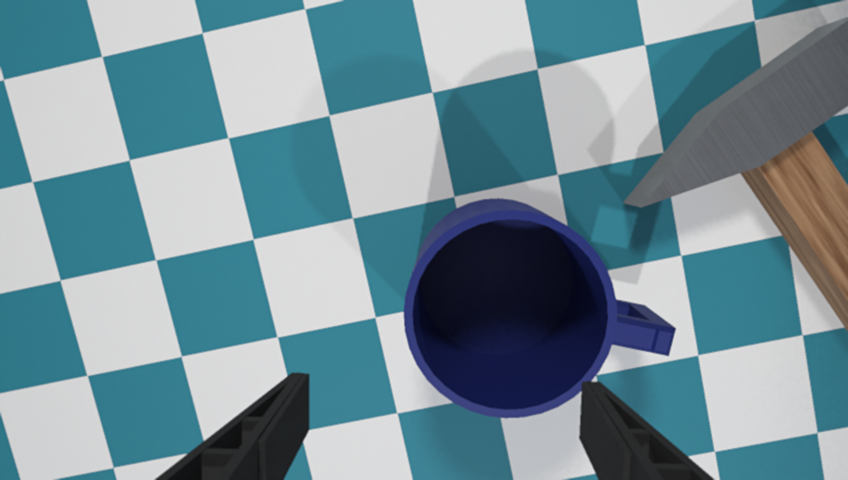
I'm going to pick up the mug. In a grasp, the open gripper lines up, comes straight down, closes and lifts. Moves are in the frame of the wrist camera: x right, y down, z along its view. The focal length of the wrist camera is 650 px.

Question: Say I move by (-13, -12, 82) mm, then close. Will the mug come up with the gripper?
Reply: No

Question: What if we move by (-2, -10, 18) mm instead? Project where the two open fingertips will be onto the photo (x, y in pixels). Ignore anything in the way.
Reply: (313, 349) and (557, 356)

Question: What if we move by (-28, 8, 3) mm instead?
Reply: (204, 431) and (469, 440)
